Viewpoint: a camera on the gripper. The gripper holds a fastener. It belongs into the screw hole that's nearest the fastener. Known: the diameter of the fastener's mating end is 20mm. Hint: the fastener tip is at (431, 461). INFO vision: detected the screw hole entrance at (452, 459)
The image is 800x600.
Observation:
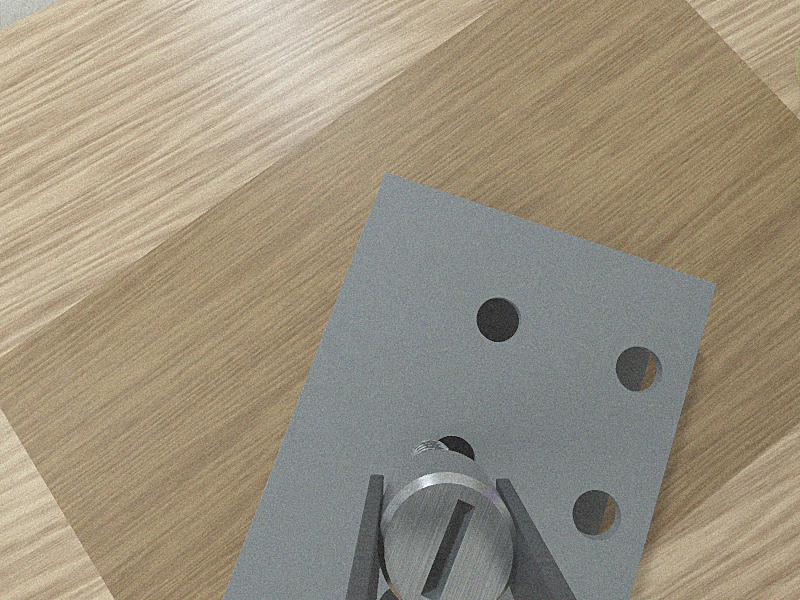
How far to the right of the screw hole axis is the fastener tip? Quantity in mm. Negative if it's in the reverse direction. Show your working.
Tip at (431, 461), screw hole at (452, 459)
Gap along the axis ≈ 0.2 mm
Pushed straight in, it lands at (431, 460)
Its miss has a component of 20.7 px to the left
Scale that way ≈ 2.23 px/mm
Offset = 20.7 / 2.23 = 9.3 mm
Final answer: -9.3
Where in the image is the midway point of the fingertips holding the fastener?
(438, 508)
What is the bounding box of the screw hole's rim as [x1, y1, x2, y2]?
[428, 435, 475, 484]
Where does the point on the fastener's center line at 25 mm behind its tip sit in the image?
(436, 487)
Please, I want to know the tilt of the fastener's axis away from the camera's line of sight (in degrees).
21
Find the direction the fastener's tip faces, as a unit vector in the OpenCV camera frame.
[0.02, 0.10, 0.99]
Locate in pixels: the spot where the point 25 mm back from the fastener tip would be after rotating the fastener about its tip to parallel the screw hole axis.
(436, 487)
